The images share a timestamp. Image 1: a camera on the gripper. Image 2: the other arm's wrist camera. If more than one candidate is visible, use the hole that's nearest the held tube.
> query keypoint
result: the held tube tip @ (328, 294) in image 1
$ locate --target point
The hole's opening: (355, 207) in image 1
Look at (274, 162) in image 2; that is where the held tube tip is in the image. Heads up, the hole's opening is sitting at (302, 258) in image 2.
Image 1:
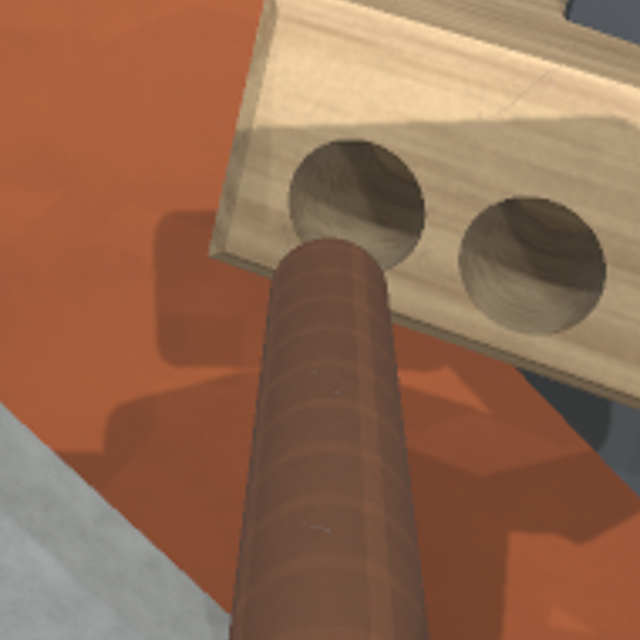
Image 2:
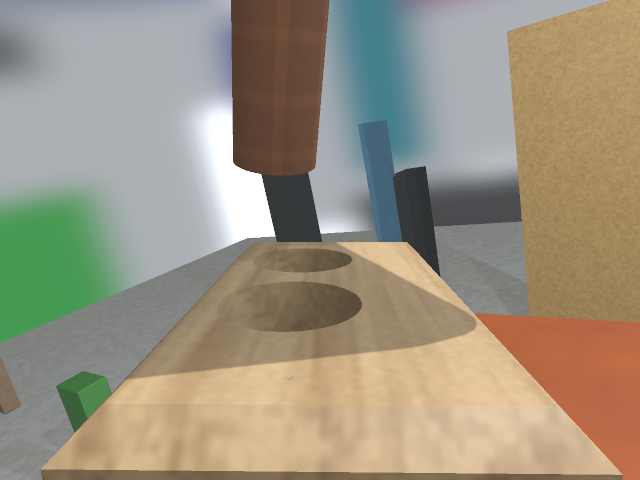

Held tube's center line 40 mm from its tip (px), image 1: (328, 532)
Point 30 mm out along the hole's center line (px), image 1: (250, 330)
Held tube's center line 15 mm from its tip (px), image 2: (279, 28)
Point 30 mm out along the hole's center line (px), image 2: (298, 21)
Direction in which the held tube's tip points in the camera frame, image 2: [-0.09, 0.88, 0.47]
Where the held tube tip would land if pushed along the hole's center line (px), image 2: (277, 262)
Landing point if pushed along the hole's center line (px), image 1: (367, 244)
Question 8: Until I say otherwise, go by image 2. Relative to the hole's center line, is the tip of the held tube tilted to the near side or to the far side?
Far side
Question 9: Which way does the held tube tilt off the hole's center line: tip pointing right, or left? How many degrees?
Left, 4 deg
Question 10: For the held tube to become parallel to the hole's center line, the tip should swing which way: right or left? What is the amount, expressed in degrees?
Right, 4 deg
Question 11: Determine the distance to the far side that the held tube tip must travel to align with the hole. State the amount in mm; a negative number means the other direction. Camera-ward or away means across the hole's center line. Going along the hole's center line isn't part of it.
1.7
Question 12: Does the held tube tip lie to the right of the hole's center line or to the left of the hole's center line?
Left
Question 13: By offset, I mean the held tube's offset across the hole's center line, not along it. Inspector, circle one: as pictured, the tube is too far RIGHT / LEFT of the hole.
Left
